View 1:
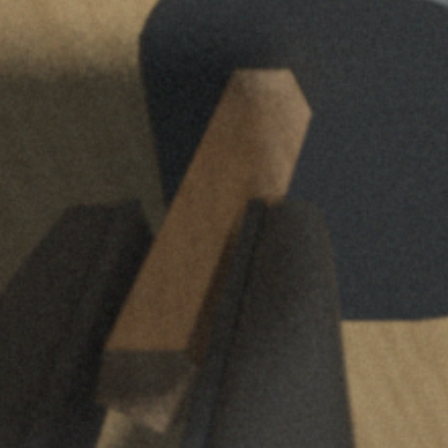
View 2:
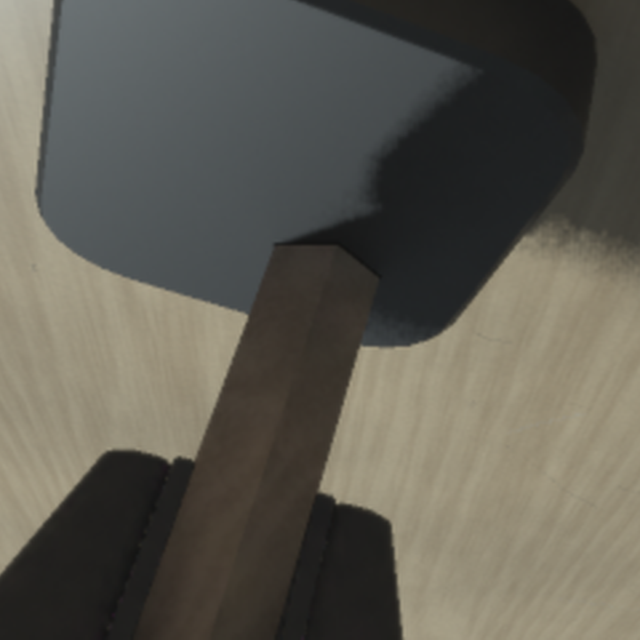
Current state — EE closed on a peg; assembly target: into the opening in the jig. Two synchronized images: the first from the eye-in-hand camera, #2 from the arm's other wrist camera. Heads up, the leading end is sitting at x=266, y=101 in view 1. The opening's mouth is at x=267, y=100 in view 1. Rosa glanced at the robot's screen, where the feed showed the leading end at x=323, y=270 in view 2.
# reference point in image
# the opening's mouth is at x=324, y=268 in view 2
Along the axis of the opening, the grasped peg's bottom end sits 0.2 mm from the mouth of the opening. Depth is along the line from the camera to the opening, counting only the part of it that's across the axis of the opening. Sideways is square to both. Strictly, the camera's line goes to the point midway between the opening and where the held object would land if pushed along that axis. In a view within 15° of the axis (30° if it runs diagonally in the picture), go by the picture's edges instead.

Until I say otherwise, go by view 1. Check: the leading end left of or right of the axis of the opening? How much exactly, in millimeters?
0 mm
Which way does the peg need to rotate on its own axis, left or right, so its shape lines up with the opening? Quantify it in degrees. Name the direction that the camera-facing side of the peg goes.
0 degrees
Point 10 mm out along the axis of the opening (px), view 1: x=240, y=169
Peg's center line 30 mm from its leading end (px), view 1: x=162, y=363
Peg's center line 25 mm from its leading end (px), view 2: x=221, y=579
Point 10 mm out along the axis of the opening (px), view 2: x=287, y=375
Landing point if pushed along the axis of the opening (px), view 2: x=324, y=268
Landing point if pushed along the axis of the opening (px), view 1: x=266, y=99
